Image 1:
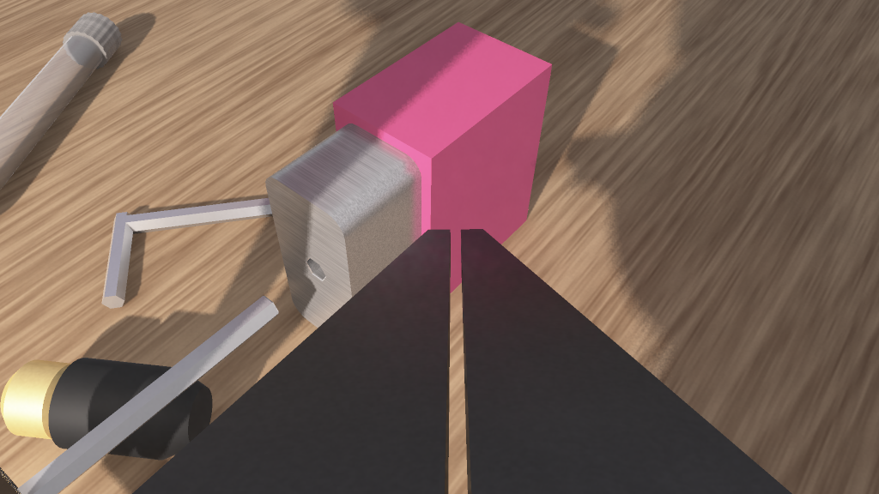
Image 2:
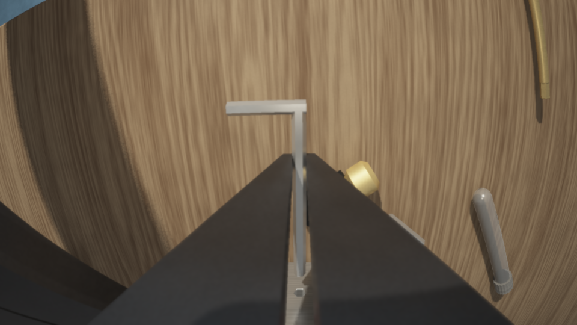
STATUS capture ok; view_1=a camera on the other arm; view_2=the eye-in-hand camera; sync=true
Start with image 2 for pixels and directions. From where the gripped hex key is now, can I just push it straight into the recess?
Yes. It's lined up and straight, so push it straight in.
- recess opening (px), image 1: (315, 269)
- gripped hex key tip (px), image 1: (270, 305)
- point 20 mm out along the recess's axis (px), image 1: (249, 322)
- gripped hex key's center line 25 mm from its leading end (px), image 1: (177, 379)
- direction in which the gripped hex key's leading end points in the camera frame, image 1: [0.64, -0.57, 0.52]
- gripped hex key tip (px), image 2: (299, 273)
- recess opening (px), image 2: (299, 292)
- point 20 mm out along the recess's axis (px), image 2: (299, 264)
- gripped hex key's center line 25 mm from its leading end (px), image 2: (299, 233)
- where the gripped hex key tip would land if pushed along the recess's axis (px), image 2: (299, 292)
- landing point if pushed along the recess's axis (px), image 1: (315, 269)

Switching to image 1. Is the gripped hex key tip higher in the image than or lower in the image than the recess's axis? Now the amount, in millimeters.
0.1 mm higher

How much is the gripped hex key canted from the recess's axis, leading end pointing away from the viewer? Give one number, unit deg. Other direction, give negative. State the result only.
0
